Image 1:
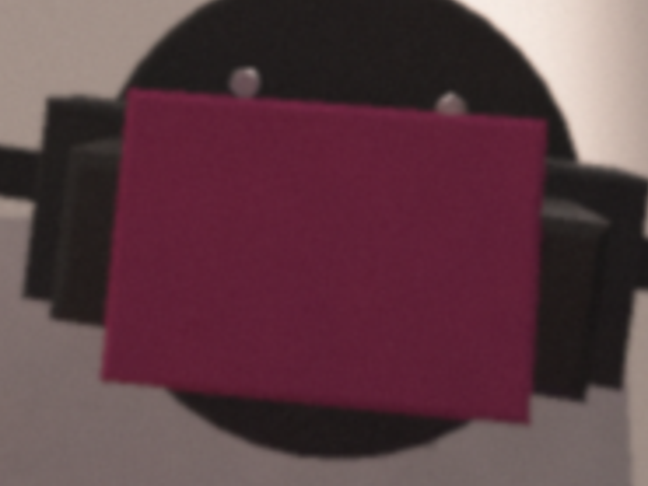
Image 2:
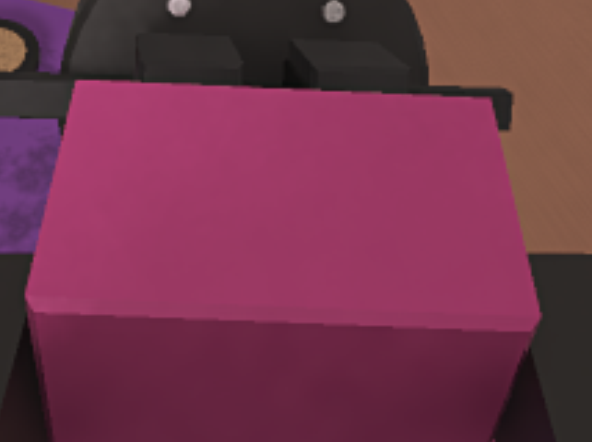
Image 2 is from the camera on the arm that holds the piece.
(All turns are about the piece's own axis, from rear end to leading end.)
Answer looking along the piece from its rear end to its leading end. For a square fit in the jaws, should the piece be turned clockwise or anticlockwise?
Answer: Anticlockwise

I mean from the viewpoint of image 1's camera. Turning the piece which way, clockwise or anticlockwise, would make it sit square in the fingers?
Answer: Clockwise

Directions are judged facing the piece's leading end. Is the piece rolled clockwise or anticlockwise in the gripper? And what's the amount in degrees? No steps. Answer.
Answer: 3° anticlockwise

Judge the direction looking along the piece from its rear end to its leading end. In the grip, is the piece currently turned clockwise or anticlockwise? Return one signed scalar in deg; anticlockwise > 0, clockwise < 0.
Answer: -3
